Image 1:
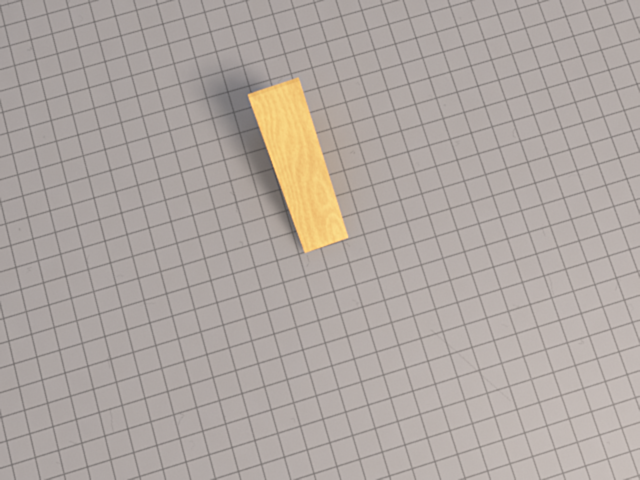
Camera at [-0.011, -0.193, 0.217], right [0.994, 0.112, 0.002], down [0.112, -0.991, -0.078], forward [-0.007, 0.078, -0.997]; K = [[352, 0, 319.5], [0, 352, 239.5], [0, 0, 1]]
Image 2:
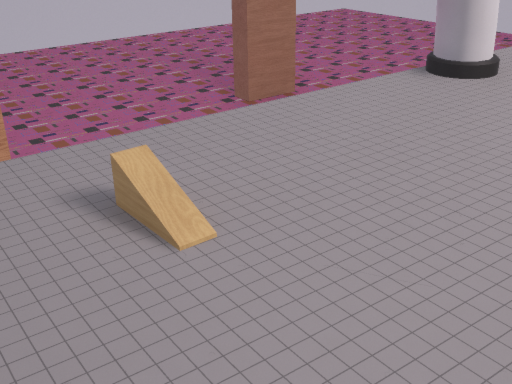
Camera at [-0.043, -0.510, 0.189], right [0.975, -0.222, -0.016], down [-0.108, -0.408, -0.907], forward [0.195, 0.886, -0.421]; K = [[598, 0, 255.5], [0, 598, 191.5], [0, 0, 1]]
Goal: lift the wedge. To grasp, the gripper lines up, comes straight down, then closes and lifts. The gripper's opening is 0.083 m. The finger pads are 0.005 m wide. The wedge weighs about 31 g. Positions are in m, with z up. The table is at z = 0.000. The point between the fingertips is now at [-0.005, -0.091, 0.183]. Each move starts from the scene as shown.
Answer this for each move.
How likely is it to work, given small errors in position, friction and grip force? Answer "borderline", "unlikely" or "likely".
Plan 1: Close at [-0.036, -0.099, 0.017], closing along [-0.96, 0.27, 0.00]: unlikely
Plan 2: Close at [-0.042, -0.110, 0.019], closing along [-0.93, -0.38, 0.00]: likely
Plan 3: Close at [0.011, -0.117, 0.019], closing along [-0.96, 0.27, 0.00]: unlikely
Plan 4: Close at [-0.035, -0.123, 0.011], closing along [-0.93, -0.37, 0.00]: likely
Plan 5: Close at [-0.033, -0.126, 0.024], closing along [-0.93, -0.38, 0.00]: likely
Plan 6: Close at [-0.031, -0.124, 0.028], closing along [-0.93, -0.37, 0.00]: borderline
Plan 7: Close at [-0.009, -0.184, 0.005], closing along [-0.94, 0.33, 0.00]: unlikely
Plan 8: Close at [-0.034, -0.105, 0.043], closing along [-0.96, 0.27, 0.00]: unlikely
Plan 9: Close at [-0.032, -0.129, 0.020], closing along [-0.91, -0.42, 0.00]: likely
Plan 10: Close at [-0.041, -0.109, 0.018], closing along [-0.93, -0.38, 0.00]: likely
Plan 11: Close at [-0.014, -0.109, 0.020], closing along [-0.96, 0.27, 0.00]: unlikely
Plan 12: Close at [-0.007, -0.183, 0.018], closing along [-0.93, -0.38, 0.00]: unlikely
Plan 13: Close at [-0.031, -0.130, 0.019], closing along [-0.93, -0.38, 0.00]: likely
